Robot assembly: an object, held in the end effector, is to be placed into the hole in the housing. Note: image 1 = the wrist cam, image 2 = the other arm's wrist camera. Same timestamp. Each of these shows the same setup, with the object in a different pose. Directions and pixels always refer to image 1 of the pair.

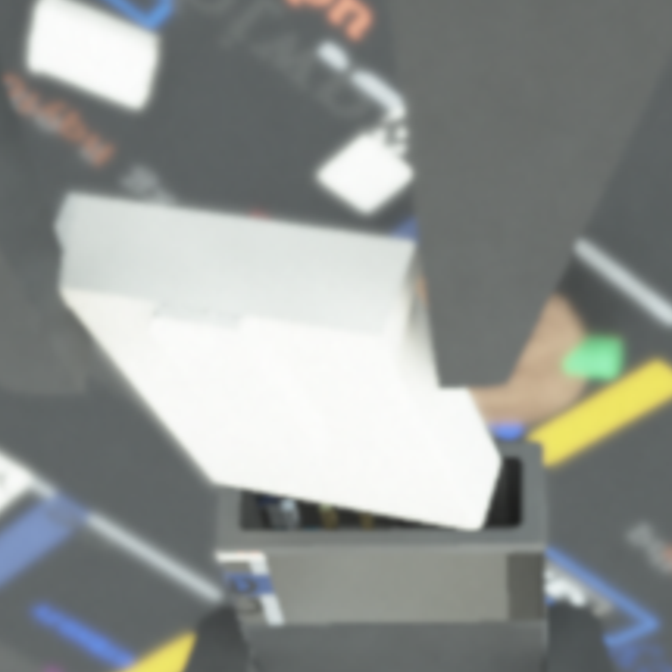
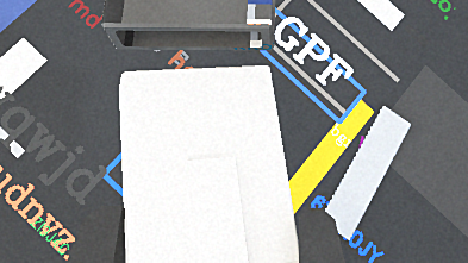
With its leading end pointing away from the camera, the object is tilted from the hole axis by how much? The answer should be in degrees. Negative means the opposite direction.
2
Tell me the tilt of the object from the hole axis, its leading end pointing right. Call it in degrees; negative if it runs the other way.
11
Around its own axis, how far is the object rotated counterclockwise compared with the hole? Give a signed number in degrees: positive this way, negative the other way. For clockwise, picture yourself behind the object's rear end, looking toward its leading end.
-16
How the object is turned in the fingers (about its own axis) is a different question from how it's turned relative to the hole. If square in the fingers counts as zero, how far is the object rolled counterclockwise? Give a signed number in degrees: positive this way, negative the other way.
-16
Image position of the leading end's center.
(354, 470)
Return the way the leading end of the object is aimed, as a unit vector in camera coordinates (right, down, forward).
[0.19, 0.43, 0.88]

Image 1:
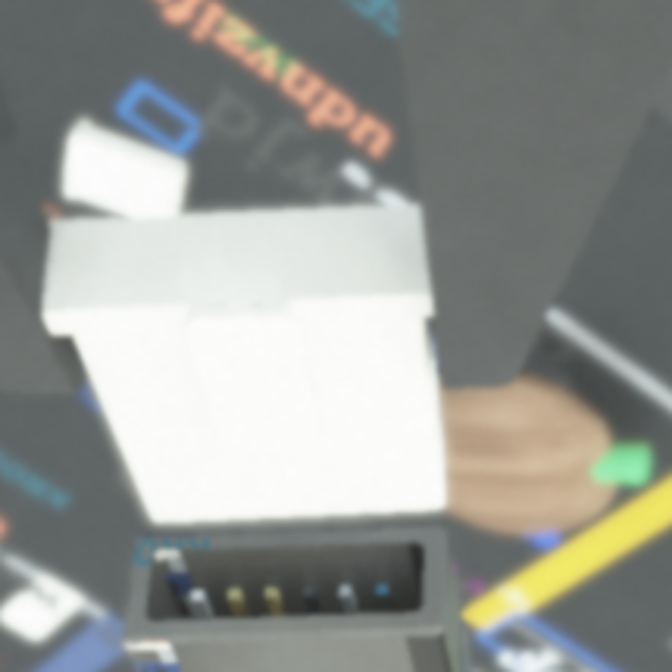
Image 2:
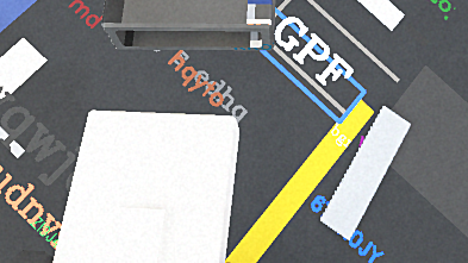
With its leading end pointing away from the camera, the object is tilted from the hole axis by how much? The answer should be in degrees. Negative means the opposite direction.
6
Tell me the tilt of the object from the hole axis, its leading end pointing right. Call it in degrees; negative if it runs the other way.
-1
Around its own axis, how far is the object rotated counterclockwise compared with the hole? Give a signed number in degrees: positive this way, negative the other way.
2
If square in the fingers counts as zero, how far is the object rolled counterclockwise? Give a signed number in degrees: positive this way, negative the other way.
2
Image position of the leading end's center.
(298, 480)
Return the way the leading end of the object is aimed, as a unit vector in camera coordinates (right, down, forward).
[0.01, 0.47, 0.88]

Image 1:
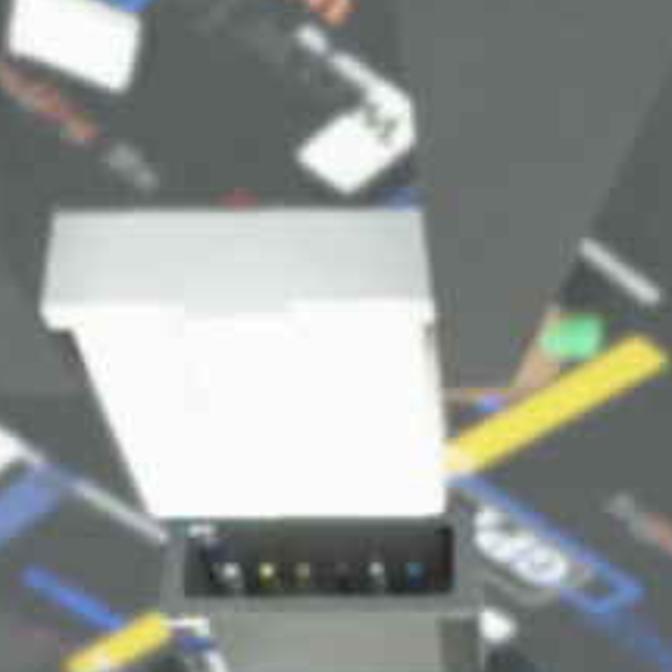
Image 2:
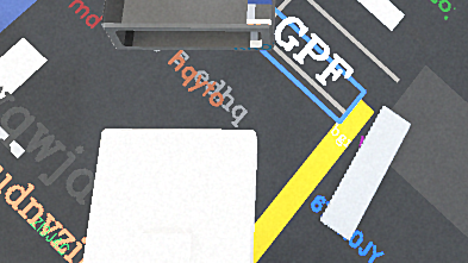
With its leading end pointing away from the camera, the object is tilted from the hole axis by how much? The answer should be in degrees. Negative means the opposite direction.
0
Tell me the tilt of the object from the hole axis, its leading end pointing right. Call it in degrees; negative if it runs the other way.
0
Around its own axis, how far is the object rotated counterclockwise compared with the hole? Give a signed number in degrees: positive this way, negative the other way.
0
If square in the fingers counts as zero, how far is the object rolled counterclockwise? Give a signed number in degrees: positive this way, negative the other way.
0
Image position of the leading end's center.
(299, 480)
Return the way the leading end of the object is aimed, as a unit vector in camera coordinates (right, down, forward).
[0.01, 0.47, 0.88]

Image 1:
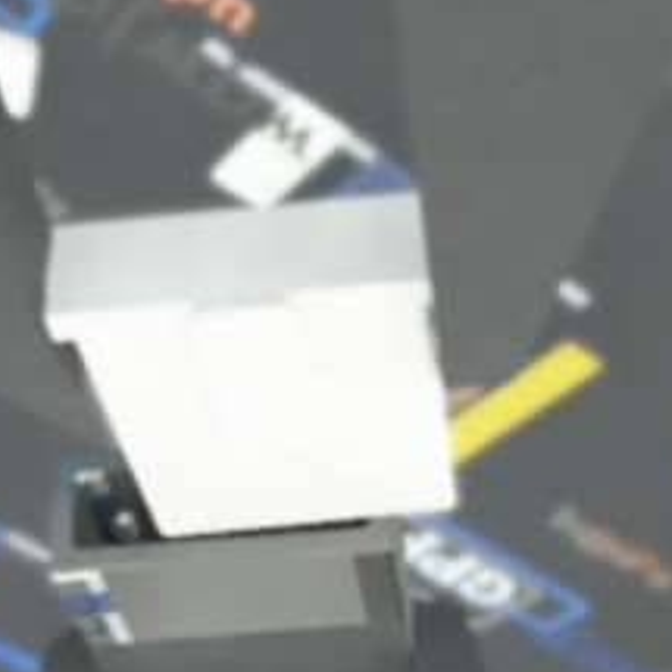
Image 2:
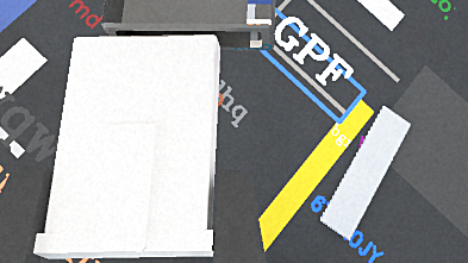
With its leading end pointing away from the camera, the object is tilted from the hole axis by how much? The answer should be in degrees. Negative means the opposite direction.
-1
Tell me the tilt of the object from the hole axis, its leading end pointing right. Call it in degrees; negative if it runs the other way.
1
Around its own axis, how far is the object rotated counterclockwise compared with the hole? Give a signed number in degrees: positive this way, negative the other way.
1
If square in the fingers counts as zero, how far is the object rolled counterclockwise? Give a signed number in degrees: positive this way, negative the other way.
5
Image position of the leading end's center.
(306, 487)
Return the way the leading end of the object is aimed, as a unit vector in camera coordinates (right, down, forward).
[0.03, 0.49, 0.87]

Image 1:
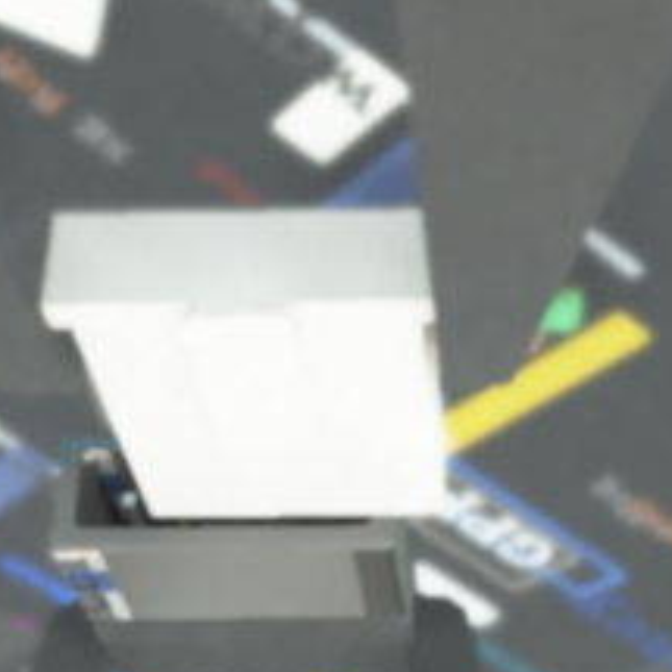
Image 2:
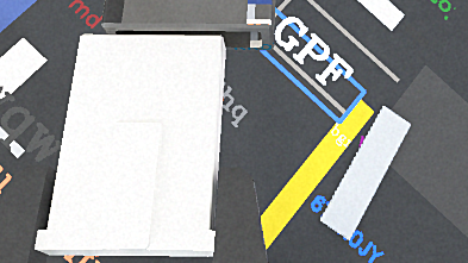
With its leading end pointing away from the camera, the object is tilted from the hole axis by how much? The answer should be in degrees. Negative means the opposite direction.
0
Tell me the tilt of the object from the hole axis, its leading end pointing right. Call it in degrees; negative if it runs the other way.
0
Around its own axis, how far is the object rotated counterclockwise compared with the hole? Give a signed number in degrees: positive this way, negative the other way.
0
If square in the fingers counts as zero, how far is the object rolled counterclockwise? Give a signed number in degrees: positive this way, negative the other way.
0
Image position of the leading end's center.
(299, 480)
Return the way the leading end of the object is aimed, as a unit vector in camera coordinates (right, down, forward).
[0.01, 0.47, 0.88]
